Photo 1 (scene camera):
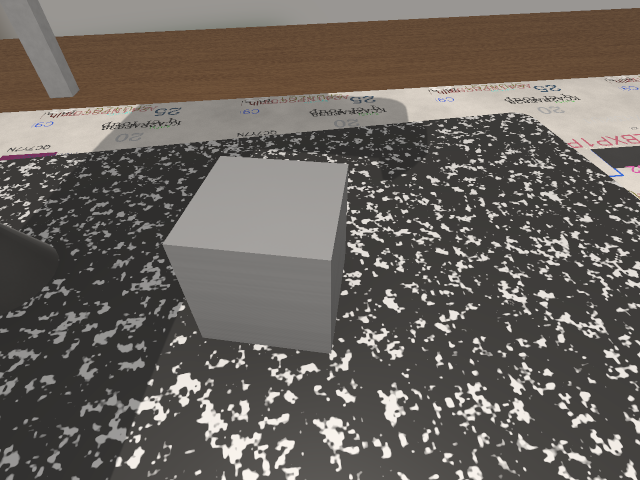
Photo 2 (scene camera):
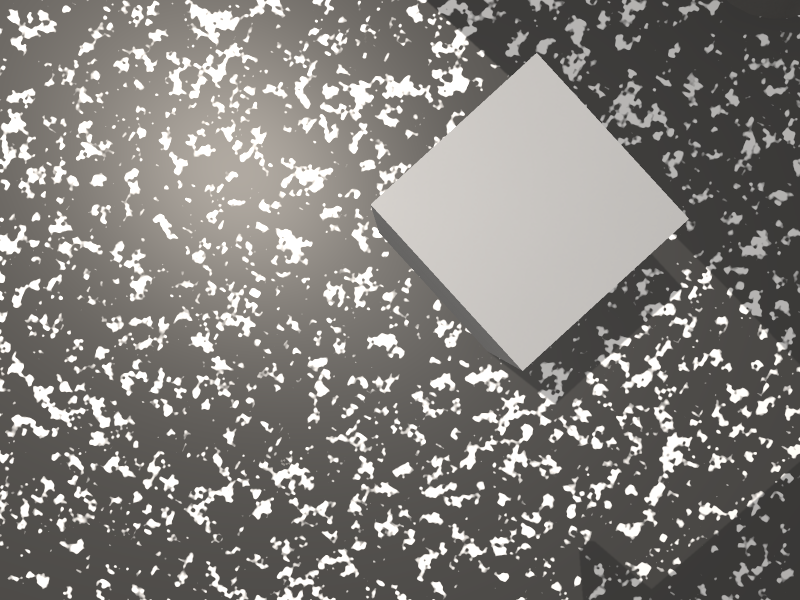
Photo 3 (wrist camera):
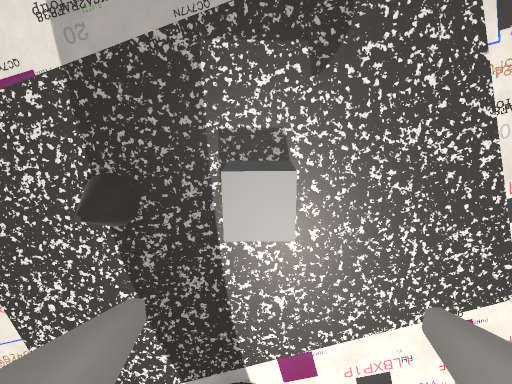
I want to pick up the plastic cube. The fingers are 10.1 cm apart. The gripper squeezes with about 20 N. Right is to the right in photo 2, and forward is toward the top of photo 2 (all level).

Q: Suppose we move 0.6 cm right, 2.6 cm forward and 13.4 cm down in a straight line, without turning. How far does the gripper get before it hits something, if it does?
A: All the way
